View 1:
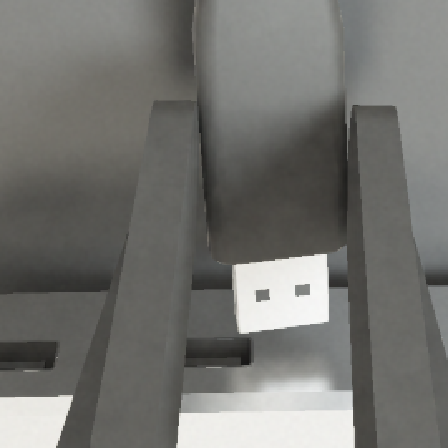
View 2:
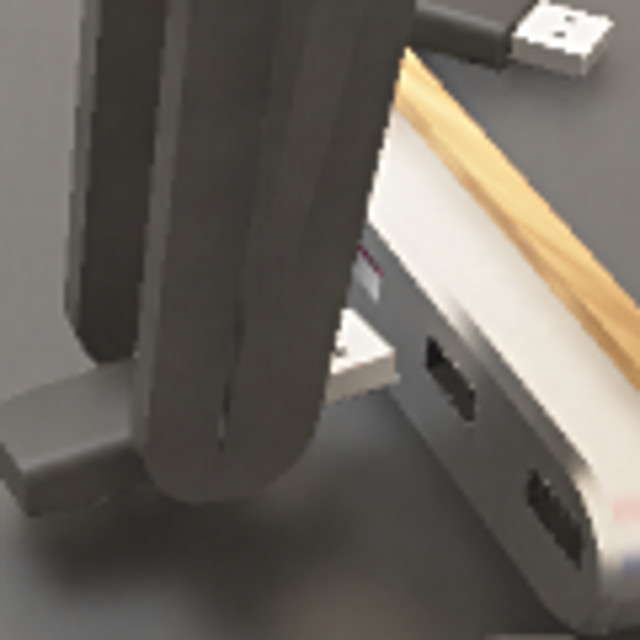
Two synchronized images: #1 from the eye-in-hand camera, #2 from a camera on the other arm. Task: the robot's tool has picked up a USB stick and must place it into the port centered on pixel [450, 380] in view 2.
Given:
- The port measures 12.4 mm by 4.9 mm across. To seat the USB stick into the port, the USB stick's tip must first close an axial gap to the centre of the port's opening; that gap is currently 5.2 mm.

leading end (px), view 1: x=281, y=318
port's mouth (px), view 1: x=204, y=352
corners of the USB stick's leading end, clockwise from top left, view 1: x=234, y=313, x=323, y=302, x=329, y=322, x=238, y=334
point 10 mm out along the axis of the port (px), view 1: x=202, y=296
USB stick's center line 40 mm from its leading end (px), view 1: x=268, y=46
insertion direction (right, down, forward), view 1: [-0.01, 0.87, 0.49]
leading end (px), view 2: x=373, y=344
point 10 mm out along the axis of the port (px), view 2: x=374, y=396
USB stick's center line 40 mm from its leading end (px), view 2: x=70, y=443
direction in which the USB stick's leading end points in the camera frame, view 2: [0.92, -0.30, 0.24]
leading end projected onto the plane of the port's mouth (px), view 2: x=411, y=336
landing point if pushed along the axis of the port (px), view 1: x=281, y=346
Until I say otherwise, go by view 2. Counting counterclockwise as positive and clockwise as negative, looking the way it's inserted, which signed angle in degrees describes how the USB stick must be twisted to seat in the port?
-8°
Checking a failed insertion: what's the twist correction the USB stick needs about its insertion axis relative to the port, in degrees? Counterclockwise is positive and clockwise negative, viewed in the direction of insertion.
-8°
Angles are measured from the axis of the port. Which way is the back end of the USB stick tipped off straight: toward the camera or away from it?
The back end is tipped away from the camera.
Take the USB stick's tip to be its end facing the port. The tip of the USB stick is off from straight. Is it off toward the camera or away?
toward
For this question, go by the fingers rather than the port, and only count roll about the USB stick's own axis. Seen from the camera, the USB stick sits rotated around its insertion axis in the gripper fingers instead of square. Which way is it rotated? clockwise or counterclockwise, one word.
counterclockwise
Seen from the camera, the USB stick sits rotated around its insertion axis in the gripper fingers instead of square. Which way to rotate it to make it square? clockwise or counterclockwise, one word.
clockwise
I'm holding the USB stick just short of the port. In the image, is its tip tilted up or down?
Up
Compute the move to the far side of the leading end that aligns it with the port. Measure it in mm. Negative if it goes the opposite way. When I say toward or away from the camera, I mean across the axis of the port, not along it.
-8.3
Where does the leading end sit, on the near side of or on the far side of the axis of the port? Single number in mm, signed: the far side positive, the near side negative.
8.3
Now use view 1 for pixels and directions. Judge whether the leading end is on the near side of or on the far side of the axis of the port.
far side
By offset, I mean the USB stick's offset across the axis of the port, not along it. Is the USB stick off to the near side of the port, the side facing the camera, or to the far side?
far
